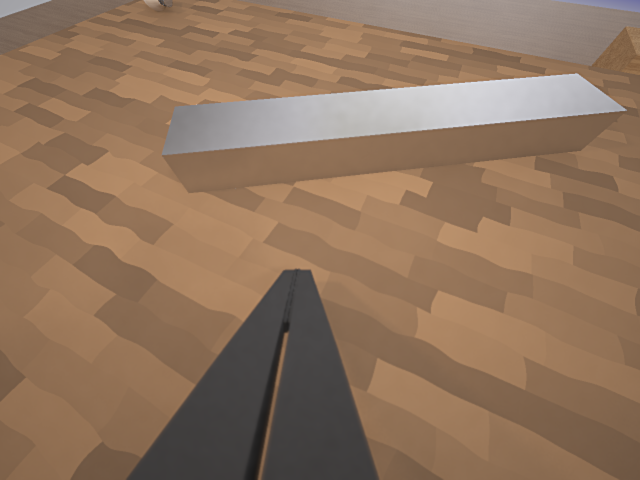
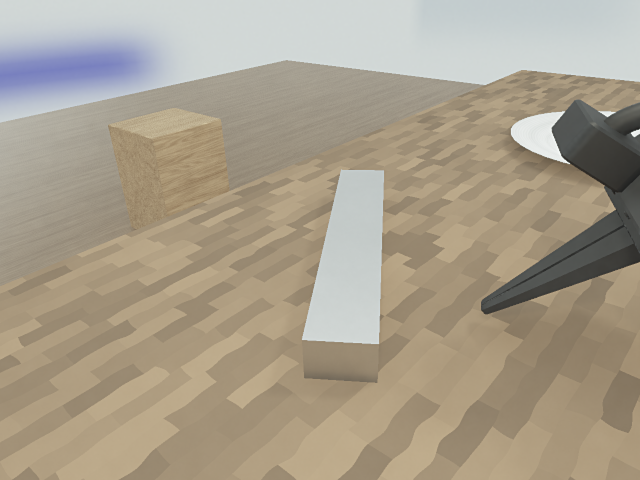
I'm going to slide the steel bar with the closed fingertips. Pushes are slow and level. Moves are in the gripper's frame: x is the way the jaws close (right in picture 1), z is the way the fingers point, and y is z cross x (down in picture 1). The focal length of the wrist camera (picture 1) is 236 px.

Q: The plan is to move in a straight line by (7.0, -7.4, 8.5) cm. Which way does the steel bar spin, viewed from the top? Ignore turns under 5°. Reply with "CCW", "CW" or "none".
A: none

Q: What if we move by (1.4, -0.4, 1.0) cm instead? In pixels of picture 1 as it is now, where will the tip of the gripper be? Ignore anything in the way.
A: (327, 256)
